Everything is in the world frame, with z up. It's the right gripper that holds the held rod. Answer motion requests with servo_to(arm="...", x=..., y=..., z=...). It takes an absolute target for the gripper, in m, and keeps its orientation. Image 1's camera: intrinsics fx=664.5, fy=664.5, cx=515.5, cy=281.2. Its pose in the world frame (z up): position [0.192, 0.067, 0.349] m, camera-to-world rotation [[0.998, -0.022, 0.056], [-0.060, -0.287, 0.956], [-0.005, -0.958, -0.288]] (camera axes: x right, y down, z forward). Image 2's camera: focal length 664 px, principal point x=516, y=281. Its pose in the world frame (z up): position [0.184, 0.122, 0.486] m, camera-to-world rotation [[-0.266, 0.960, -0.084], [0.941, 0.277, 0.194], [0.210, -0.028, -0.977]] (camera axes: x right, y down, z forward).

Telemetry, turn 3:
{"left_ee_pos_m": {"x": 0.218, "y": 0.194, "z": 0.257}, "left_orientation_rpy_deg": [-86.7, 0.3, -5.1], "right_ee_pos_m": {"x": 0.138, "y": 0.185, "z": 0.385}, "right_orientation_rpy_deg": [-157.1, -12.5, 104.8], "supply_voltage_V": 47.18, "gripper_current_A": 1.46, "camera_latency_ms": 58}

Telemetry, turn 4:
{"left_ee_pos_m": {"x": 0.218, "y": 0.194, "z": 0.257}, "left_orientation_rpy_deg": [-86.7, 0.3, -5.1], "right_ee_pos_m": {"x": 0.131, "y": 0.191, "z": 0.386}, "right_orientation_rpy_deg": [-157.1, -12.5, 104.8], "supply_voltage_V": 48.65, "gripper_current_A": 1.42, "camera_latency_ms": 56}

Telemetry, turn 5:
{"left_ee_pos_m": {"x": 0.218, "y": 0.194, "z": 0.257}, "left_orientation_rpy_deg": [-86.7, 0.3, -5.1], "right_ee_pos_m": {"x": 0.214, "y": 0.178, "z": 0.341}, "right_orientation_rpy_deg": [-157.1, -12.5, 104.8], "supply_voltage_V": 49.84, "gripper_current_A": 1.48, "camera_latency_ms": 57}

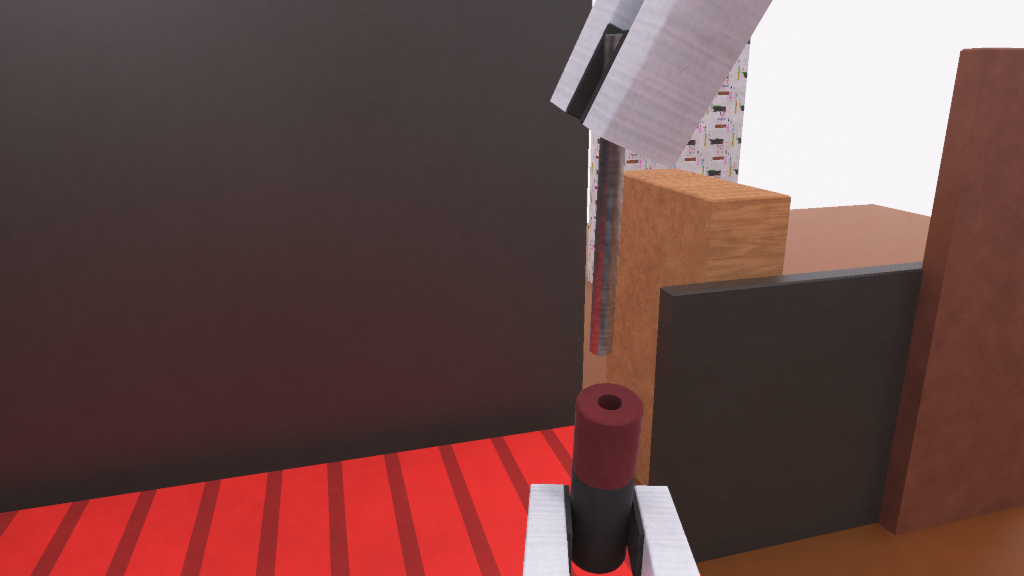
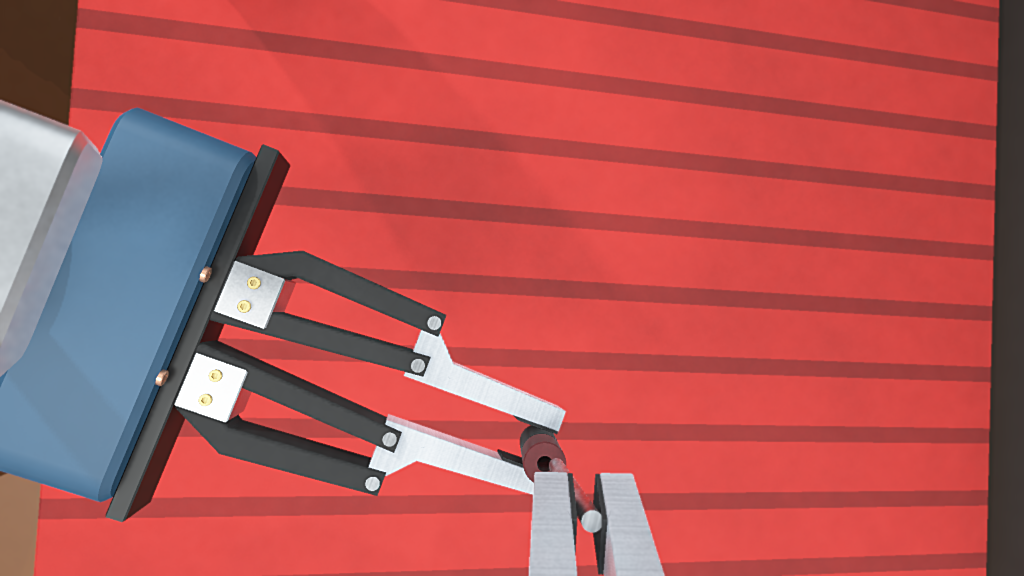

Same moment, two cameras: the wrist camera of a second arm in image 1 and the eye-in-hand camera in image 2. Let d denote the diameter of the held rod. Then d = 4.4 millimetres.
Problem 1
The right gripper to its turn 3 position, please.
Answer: servo_to(arm="right", x=0.138, y=0.185, z=0.385)
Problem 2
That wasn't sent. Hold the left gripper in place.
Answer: servo_to(arm="left", x=0.218, y=0.194, z=0.257)
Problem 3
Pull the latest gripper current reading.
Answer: 1.48 A
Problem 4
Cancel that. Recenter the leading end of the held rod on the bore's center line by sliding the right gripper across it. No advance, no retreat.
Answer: servo_to(arm="right", x=0.216, y=0.176, z=0.341)
